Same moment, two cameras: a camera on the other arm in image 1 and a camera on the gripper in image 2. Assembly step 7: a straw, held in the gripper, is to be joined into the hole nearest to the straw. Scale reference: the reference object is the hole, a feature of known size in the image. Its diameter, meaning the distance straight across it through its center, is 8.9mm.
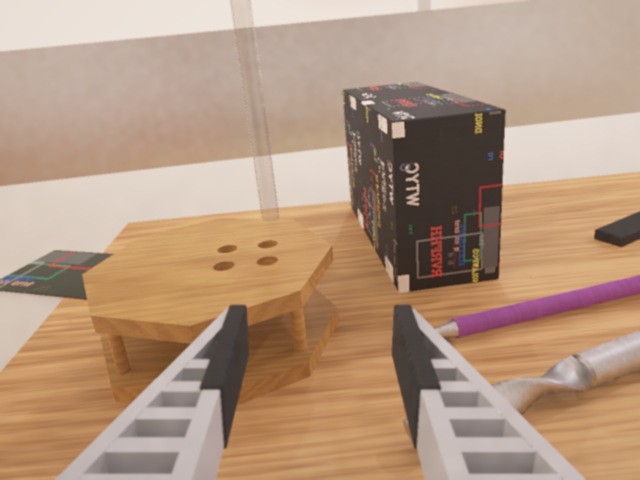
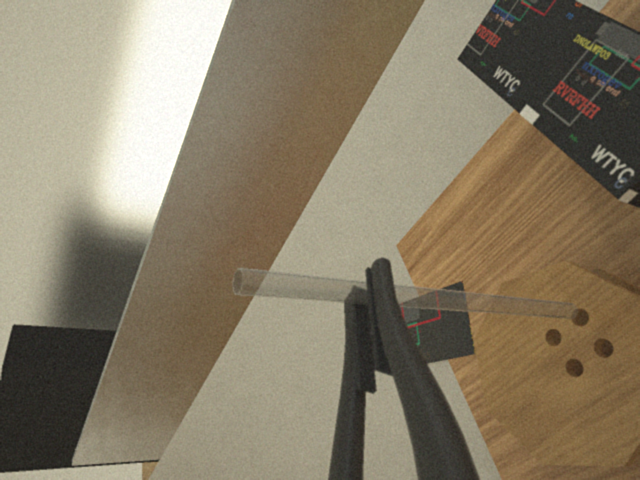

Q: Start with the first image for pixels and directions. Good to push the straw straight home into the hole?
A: No. Swing the straw's tail end 3° to the far side, pivoting on its leading end. Move the straw 2.8 mm left. Then slide it straight in.
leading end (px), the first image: (270, 218)
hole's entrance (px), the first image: (267, 244)
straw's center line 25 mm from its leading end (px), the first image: (262, 162)
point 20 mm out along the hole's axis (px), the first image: (261, 200)
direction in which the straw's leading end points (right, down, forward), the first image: [0.09, 0.91, 0.41]
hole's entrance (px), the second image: (579, 317)
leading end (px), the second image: (569, 310)
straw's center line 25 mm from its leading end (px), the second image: (539, 308)
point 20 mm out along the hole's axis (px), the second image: (555, 313)
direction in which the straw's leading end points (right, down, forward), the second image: [0.84, 0.13, 0.52]
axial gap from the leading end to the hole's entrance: 11.6 mm
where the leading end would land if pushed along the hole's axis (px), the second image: (583, 313)
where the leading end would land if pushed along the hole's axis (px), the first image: (274, 242)
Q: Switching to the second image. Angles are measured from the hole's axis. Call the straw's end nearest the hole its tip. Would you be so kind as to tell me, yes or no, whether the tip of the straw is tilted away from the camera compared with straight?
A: Yes
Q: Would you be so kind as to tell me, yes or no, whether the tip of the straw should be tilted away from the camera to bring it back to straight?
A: No
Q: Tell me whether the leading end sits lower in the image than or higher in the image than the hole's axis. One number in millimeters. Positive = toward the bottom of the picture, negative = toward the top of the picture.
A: -2.4
